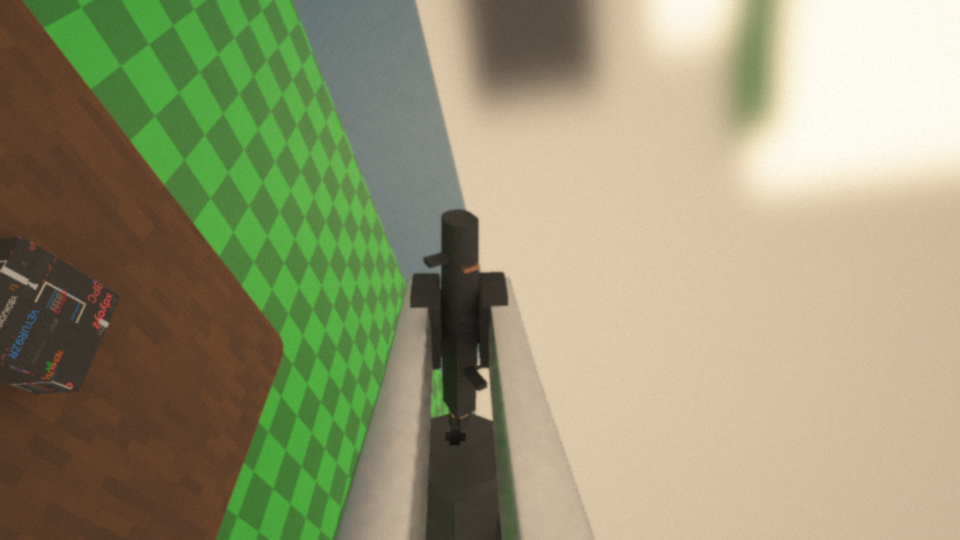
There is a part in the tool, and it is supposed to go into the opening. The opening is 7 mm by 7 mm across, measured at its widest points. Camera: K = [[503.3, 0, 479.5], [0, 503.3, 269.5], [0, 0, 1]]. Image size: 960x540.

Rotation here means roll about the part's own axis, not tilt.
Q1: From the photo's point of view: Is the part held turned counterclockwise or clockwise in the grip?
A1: counterclockwise

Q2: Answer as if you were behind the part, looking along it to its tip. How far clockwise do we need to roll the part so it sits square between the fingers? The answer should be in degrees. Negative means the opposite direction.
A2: 29
